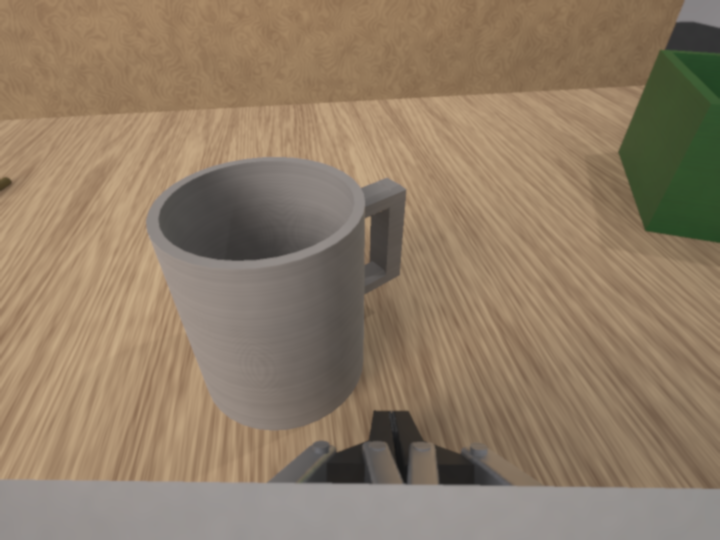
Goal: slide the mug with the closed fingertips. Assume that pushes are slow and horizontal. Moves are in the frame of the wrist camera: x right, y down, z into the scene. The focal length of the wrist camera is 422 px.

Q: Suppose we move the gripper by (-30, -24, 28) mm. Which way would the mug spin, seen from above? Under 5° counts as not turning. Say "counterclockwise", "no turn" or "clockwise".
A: no turn
